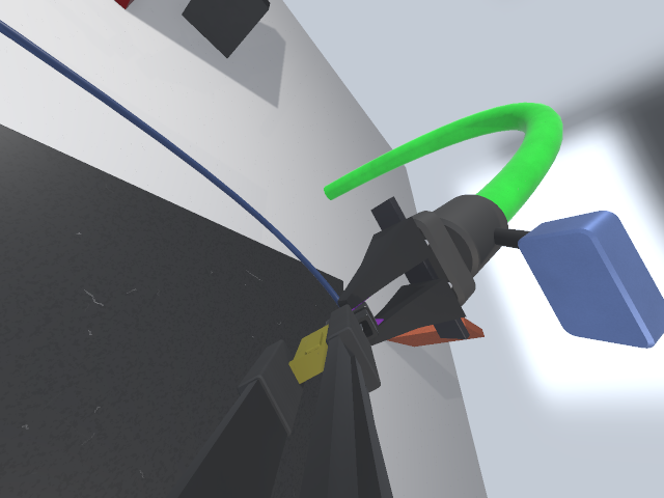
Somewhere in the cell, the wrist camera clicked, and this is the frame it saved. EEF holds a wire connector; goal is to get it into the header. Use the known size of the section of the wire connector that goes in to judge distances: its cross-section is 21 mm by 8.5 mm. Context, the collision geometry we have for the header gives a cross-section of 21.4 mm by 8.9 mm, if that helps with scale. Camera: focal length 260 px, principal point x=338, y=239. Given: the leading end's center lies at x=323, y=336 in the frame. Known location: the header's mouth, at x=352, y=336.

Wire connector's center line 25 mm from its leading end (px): x=319, y=359
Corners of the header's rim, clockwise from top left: x=330, y=338, x=366, y=319, x=374, y=334, x=338, y=353
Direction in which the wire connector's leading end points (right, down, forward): [0.01, 0.00, 1.00]
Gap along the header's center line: 8 mm
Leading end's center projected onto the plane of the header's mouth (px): x=324, y=330
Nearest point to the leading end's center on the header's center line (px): x=352, y=342
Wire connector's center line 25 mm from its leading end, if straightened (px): x=319, y=359
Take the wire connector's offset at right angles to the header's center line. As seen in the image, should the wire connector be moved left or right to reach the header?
Right
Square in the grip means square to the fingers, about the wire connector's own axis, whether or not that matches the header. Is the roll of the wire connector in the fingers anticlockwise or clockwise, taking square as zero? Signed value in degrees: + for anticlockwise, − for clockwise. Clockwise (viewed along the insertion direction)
0
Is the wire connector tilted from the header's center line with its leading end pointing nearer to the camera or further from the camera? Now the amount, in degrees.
0°
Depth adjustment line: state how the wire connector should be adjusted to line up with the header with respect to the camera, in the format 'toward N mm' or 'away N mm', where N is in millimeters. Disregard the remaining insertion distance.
away 2 mm
